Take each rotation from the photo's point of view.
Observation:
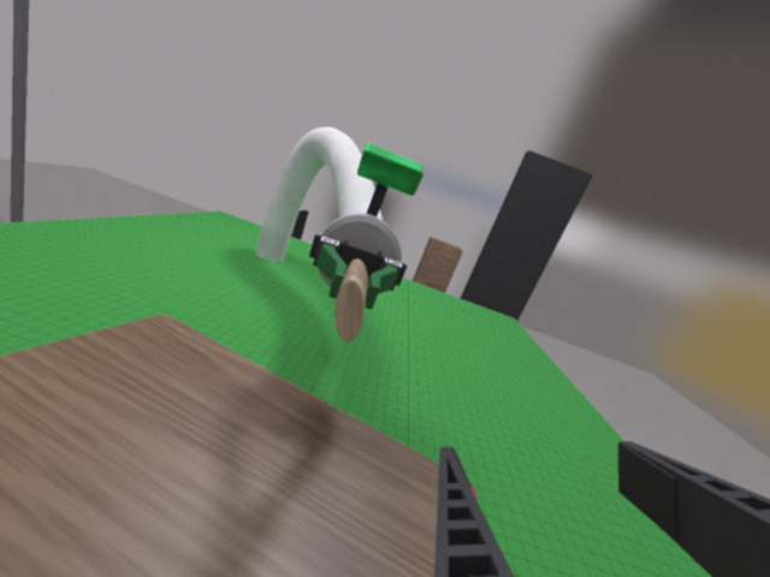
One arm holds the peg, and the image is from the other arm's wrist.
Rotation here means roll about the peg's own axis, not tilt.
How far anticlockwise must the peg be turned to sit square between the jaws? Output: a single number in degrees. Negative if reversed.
-14.1
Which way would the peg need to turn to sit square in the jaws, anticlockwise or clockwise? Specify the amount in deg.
14.1 degrees clockwise
